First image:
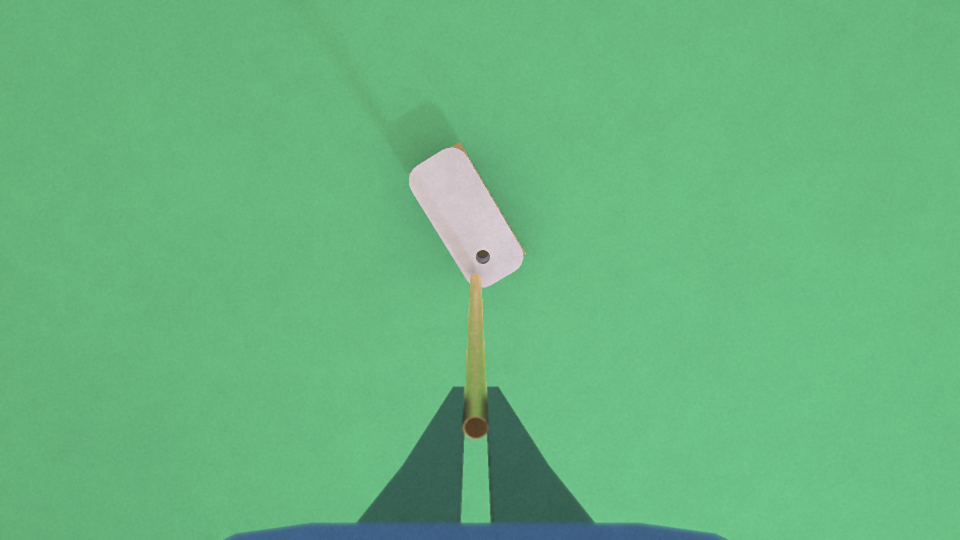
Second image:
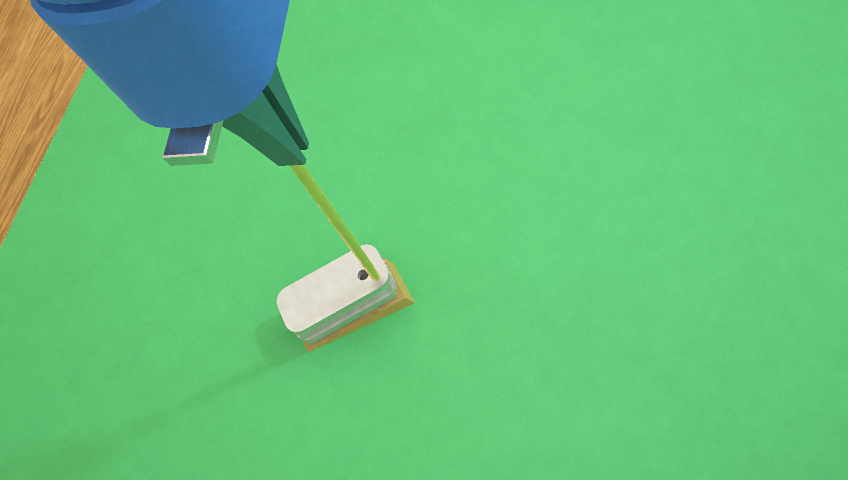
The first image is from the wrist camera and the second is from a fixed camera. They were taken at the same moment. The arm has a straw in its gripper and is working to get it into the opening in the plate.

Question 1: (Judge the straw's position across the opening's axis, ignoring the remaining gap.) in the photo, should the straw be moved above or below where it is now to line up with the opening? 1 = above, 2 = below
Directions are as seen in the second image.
1
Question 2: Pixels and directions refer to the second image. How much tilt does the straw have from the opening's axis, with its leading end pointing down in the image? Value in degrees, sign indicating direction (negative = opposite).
0
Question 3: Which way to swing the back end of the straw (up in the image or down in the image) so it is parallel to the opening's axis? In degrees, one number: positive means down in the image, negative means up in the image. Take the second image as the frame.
0
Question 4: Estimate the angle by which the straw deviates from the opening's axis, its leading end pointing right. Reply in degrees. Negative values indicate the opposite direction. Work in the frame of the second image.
0
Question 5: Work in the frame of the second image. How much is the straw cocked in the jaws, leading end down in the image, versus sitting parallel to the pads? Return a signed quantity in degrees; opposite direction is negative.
0
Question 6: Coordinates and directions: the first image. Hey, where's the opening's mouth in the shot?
(482, 257)
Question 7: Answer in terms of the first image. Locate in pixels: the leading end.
(475, 278)
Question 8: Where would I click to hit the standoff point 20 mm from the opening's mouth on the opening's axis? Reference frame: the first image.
(483, 264)
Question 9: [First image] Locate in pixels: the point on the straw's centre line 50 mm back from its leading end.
(475, 304)
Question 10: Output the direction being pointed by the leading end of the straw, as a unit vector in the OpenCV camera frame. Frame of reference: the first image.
[0.00, -0.19, 0.98]
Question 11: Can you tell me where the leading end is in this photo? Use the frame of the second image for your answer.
(375, 276)
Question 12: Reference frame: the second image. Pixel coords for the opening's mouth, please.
(362, 274)
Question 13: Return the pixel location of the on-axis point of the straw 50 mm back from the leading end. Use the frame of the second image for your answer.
(351, 241)
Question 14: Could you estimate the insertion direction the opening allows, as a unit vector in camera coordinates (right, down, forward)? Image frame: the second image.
[0.22, 0.44, 0.87]
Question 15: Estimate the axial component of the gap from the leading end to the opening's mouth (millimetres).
5 mm
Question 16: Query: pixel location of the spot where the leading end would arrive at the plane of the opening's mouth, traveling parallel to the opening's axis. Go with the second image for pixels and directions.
(378, 280)
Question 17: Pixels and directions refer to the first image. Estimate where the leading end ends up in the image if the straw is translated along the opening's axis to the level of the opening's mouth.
(475, 276)
